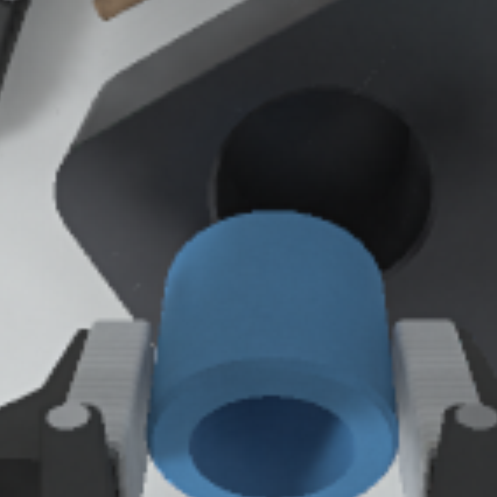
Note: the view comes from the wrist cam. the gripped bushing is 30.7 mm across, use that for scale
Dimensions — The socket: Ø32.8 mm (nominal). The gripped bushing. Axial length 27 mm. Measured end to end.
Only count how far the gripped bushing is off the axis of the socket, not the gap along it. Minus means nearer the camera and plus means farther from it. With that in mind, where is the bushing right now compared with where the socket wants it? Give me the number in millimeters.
+9.0 mm
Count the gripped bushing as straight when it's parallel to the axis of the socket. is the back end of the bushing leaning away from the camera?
yes
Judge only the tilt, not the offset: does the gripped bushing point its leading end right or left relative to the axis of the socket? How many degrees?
3° right
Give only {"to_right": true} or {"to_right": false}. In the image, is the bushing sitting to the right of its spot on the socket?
{"to_right": false}
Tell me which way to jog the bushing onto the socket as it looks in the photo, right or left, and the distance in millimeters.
Right, 8.6 millimeters
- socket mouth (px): (324, 197)
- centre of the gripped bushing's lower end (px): (274, 298)
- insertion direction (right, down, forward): [-0.02, -0.48, 0.88]
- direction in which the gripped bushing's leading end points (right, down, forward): [0.01, -0.65, 0.76]
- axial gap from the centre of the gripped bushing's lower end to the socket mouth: 12.9 mm
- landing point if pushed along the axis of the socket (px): (272, 256)
